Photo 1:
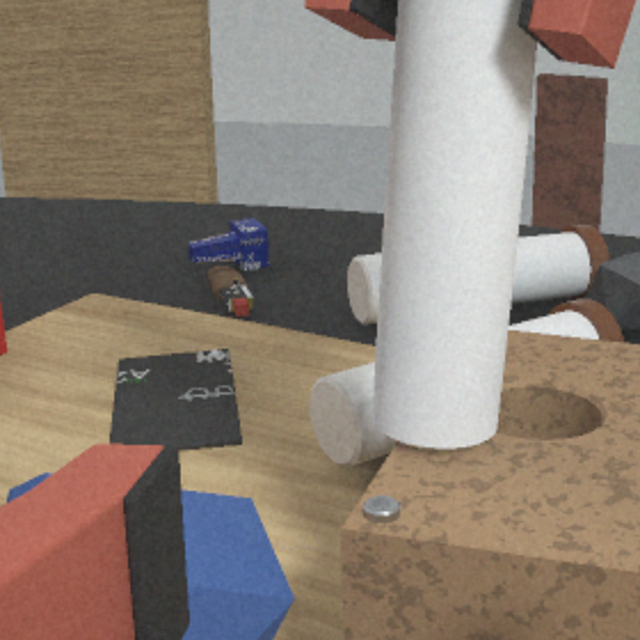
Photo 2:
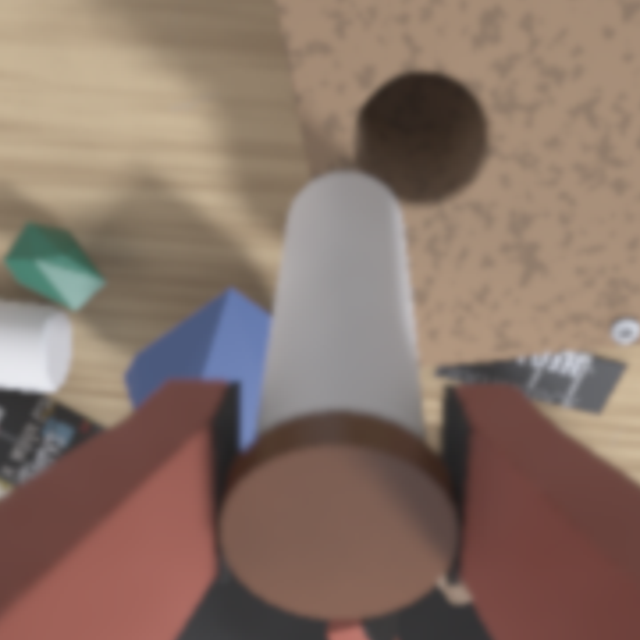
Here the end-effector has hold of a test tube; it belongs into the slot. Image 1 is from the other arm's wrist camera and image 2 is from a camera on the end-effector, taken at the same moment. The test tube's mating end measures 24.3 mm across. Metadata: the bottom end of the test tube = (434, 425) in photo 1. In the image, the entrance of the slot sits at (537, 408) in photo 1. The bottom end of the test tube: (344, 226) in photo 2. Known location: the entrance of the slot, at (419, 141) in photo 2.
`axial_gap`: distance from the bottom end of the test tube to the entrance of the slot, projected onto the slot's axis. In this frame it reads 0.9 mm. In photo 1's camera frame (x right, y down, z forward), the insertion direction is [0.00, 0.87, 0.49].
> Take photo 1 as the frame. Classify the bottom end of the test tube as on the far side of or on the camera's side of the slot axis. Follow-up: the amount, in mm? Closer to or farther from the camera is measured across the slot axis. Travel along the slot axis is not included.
Camera's side, 11.7 mm
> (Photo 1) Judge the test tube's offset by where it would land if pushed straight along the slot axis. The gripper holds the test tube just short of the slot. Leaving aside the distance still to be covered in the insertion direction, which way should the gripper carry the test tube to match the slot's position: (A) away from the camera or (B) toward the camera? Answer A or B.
A
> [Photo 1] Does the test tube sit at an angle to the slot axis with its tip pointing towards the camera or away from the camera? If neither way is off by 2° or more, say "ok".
ok
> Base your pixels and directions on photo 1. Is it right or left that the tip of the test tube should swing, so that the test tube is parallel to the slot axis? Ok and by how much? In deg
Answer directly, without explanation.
Right, 3.9°
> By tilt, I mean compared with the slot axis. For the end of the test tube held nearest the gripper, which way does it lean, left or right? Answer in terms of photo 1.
right
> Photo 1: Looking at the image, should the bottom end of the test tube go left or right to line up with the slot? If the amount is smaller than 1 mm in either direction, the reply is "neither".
Right
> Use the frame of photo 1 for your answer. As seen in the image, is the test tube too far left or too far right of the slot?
Too far left
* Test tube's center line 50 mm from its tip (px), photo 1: (455, 169)
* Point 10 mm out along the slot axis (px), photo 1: (539, 363)
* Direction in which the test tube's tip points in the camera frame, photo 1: [-0.07, 0.88, 0.48]
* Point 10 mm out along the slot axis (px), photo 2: (419, 161)
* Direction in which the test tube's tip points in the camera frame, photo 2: [0.03, -0.59, 0.80]
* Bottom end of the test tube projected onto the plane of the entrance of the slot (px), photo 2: (345, 224)
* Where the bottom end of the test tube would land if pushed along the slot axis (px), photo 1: (434, 429)
